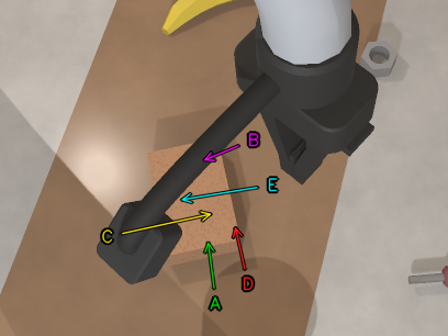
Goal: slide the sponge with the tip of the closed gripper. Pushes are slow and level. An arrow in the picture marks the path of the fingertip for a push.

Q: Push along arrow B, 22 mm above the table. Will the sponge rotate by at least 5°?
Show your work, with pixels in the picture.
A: The push goes from (238, 145) to (204, 159).
In the picture, it goes mostly left.
The center of mass is at (194, 201).
The push's line passes above the center of mass.
Pushing left, above the center of mass, turns it counterclockwise.
Answer: Yes.
